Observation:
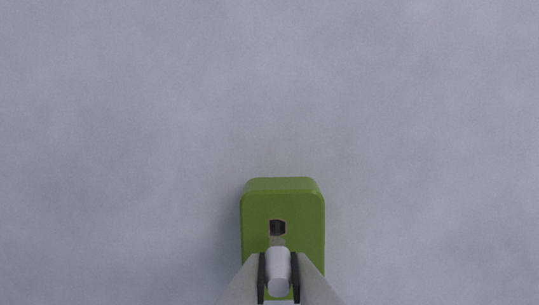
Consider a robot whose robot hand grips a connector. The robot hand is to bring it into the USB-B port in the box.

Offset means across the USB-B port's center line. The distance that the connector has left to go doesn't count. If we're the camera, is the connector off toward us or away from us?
away from us
